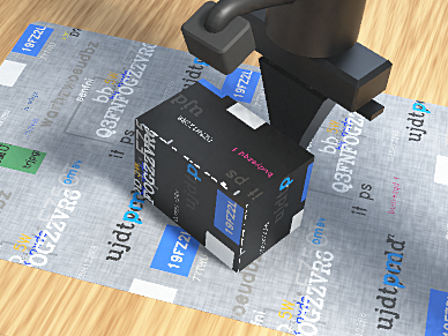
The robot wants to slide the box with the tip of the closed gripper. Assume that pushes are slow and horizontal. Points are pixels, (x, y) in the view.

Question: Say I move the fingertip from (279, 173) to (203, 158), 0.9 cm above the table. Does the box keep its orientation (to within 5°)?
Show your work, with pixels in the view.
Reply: In the view, it goes mostly left.
The center of mass is at (219, 173). Projected to the push's height, it's at (217, 198).
The push's line passes above the center of mass.
Pushing left, above the center of mass, turns it counterclockwise.
Answer: No
